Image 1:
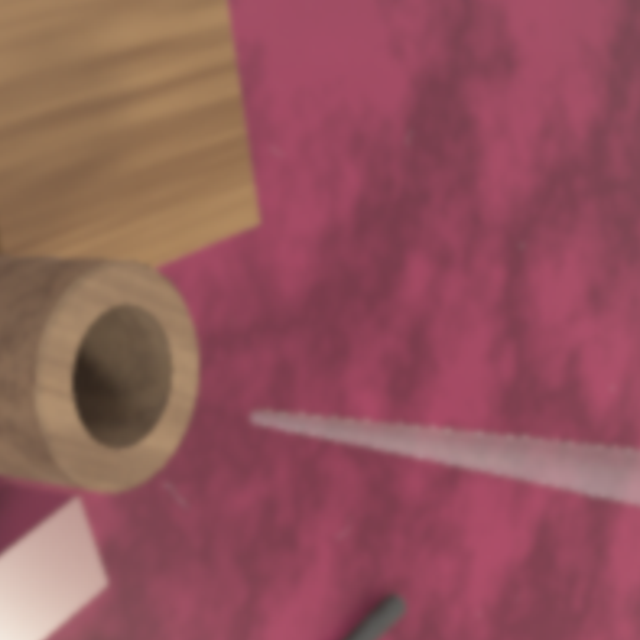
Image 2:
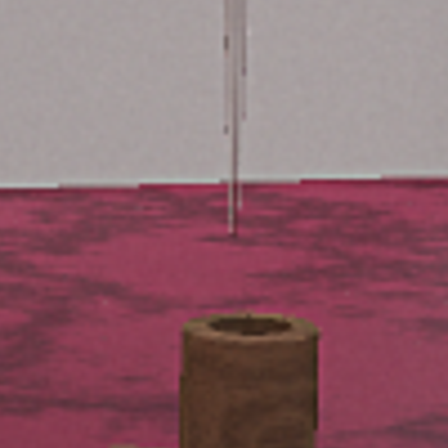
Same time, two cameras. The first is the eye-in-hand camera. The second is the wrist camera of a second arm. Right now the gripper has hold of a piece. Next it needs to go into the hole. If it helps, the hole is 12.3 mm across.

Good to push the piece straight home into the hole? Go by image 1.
Yes. It's lined up and straight, so slide it straight in.
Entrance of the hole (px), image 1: (124, 376)
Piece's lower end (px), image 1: (255, 416)
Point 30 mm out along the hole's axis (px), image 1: (422, 411)
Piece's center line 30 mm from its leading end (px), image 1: (588, 468)
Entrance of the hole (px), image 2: (250, 325)
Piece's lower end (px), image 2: (233, 234)
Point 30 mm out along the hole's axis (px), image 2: (255, 116)
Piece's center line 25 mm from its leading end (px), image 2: (235, 58)
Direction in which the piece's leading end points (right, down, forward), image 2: [-0.01, 1.00, 0.05]
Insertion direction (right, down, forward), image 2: [-0.02, 1.00, 0.06]
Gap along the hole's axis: 13.1 mm
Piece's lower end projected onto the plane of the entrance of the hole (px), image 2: (231, 325)
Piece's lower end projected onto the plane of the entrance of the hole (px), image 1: (136, 401)
